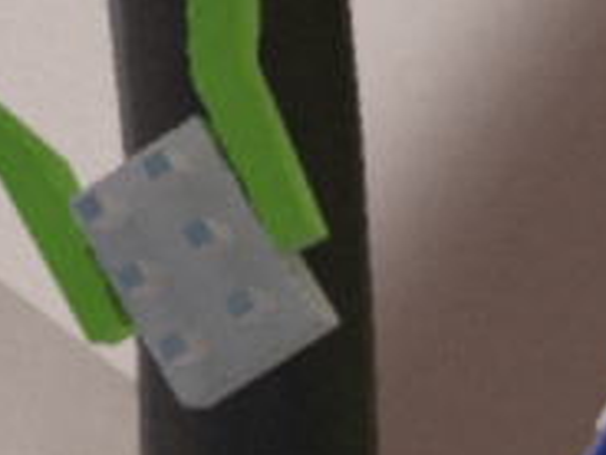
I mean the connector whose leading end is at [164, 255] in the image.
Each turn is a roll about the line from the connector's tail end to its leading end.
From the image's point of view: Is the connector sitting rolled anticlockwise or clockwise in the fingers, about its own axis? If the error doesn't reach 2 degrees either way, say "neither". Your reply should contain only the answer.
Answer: Anticlockwise
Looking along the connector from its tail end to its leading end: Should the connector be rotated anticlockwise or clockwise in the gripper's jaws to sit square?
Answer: Anticlockwise
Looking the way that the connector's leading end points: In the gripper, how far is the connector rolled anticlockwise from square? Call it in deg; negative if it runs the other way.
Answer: -5
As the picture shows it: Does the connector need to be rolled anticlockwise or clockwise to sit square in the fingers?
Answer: Clockwise
